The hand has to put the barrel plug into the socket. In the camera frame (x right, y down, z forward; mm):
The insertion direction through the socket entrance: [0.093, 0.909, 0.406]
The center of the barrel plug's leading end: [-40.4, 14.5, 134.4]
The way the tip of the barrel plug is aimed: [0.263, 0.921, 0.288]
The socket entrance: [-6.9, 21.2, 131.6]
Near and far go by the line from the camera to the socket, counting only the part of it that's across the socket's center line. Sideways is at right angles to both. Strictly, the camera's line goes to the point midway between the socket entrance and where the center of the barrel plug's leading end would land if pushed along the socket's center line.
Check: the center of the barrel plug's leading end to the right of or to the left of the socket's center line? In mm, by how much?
Left, 30.4 mm
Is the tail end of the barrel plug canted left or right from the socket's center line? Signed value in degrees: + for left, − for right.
+8
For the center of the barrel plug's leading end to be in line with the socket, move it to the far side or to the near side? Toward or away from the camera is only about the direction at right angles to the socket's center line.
Near side
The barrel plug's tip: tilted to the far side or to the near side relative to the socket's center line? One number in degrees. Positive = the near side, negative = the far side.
+9
